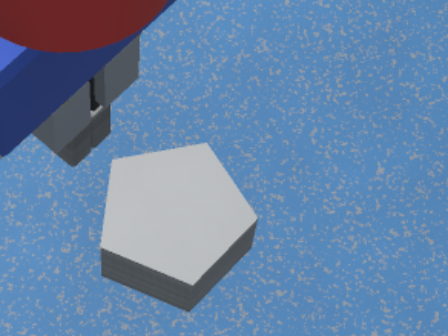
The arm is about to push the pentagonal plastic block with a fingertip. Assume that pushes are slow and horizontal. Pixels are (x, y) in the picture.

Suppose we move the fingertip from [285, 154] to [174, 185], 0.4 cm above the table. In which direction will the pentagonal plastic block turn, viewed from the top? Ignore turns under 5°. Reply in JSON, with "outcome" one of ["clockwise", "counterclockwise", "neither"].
{"outcome": "counterclockwise"}
